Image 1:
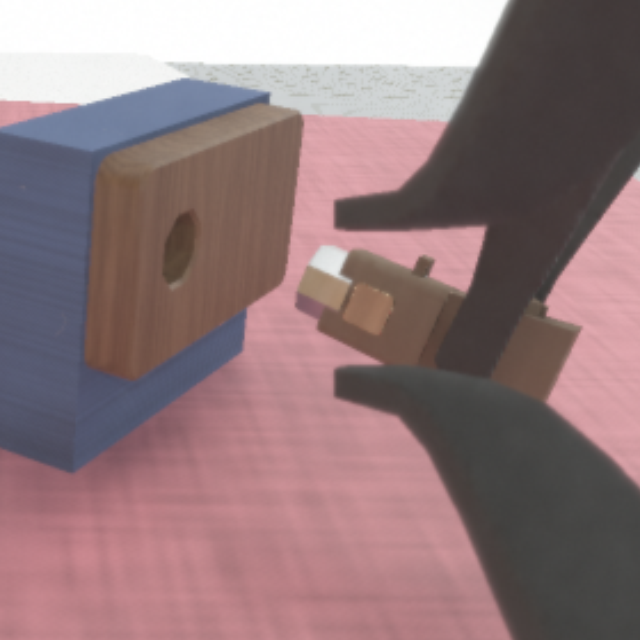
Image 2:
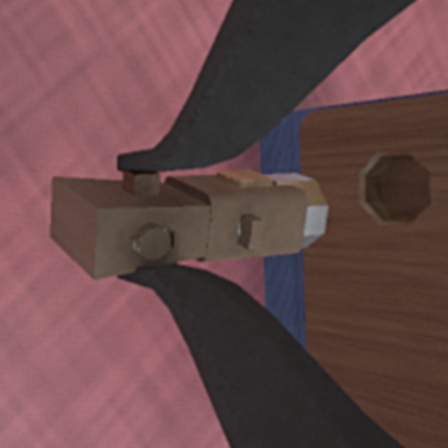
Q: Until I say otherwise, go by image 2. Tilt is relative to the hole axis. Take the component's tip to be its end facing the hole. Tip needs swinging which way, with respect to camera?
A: Away from the camera.
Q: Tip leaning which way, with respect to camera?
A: Toward the camera.
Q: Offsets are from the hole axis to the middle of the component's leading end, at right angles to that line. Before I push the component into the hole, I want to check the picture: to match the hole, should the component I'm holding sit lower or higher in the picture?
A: higher
